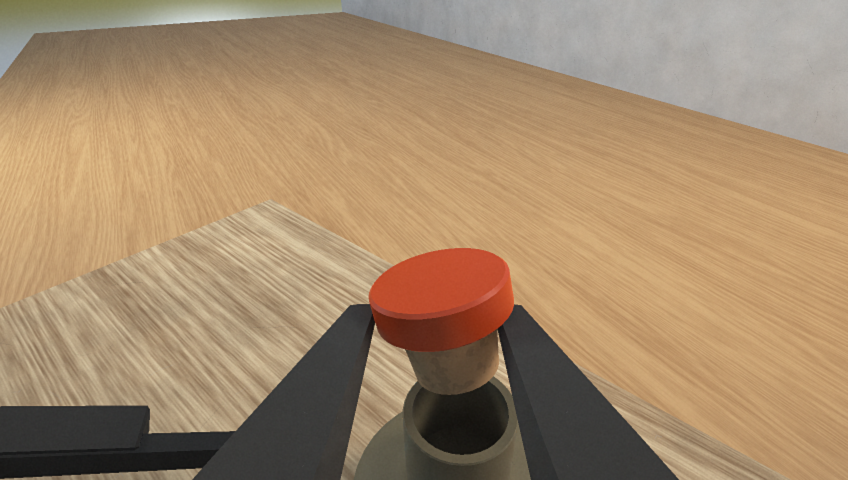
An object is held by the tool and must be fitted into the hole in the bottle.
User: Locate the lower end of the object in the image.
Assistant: [457, 365]

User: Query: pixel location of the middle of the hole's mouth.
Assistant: [460, 409]

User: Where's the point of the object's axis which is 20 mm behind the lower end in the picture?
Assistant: [444, 310]

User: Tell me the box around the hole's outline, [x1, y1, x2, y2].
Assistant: [412, 372, 508, 454]

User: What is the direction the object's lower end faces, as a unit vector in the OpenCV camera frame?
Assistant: [0.20, 0.91, 0.36]

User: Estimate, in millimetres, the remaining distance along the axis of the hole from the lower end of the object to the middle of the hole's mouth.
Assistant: 11 mm

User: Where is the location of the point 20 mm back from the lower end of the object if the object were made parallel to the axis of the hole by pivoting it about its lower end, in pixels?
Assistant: [458, 317]

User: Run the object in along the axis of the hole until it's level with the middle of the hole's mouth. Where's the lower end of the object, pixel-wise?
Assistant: [456, 388]

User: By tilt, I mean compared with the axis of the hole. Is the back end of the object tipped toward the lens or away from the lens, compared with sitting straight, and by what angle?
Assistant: Away from the lens, 10.3°

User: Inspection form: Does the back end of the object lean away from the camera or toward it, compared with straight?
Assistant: The back end leans 10.3° away from the camera.

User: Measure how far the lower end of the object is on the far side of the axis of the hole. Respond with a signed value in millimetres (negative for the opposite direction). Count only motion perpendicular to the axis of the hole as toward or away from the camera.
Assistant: 8

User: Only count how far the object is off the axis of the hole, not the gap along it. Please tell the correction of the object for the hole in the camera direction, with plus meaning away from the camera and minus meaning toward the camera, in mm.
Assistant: -8 mm

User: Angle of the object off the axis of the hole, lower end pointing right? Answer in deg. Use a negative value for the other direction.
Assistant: 12.2

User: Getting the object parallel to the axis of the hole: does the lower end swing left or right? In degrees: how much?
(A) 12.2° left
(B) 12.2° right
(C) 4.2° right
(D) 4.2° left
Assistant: A

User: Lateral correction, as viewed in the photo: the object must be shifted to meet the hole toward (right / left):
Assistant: Right
